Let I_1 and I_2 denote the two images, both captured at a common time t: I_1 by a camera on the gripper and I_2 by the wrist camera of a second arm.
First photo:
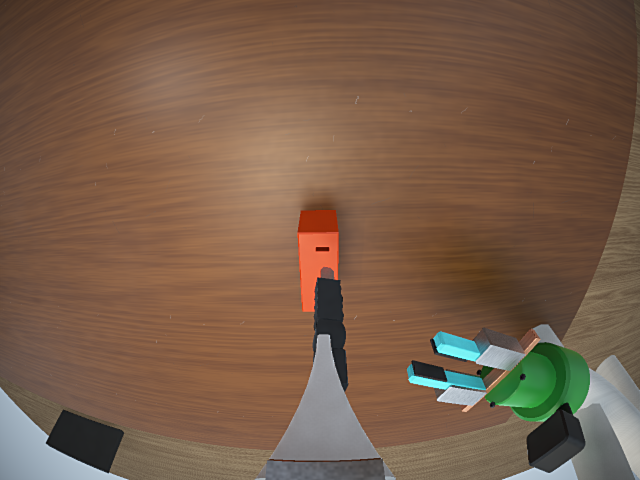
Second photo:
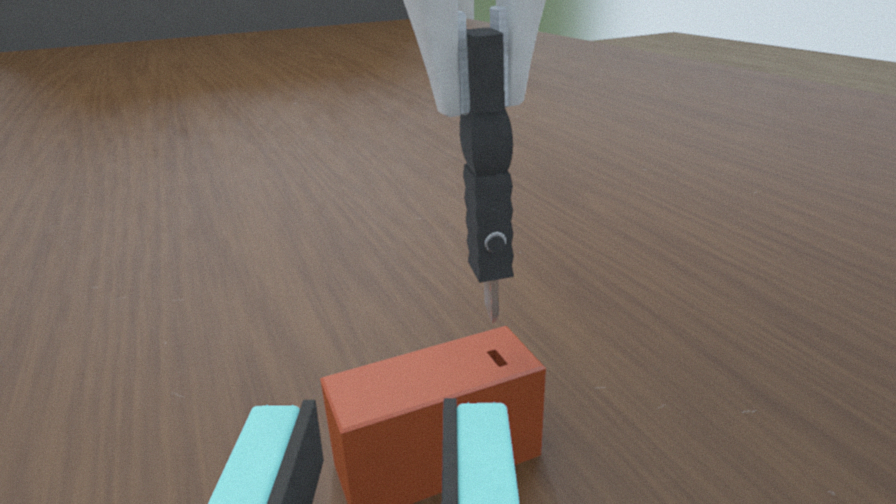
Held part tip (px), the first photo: (326, 267)
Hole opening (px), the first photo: (322, 249)
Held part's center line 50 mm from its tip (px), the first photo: (328, 328)
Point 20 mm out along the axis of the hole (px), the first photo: (322, 266)
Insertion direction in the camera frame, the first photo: [0.00, -0.47, 0.88]
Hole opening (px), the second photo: (497, 357)
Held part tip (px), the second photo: (492, 318)
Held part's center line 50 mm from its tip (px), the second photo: (486, 161)
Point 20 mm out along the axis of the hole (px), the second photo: (497, 305)
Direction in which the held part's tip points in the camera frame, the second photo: [0.07, 0.88, 0.47]
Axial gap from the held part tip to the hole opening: 17.3 mm
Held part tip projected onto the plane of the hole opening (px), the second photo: (492, 364)
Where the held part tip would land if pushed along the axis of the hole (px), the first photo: (326, 253)
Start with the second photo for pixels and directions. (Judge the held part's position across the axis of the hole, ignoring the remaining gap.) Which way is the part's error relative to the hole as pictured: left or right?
Left
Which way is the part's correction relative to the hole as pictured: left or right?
Right
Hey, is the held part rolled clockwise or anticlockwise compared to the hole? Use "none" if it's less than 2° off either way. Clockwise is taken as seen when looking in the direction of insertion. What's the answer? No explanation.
Clockwise
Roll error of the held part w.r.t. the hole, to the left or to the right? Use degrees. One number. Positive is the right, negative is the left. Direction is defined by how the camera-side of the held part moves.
-11
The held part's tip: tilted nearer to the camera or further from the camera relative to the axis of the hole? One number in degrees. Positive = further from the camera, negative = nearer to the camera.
1
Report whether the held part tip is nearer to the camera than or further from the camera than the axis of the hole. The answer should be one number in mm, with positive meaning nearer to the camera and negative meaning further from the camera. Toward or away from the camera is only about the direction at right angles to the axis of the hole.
3.6
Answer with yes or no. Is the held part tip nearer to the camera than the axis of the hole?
Yes
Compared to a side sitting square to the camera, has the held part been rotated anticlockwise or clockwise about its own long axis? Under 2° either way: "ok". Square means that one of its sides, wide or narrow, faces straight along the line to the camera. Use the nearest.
Anticlockwise
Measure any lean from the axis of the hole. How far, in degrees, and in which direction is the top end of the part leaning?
2° to the left
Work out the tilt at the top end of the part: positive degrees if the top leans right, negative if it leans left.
-2°
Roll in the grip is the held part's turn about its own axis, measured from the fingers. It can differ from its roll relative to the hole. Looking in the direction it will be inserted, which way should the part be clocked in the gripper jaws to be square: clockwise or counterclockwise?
Counterclockwise
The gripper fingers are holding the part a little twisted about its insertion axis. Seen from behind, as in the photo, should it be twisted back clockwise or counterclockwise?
Counterclockwise
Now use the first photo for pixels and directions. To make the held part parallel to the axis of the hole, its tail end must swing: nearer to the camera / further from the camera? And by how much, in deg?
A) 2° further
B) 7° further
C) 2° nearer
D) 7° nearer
C
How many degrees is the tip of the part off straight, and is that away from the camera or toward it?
2°, toward the camera
